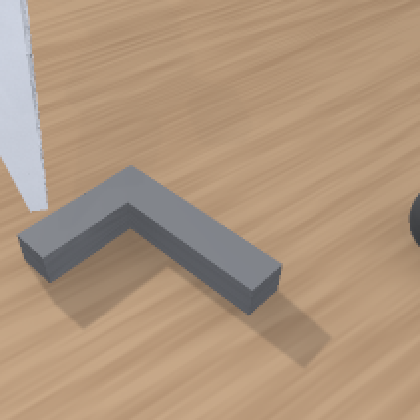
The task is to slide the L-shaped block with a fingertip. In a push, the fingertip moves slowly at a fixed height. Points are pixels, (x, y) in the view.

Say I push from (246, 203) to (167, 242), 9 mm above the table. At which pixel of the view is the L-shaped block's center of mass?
(148, 232)

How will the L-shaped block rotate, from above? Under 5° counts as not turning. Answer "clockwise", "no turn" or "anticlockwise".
clockwise
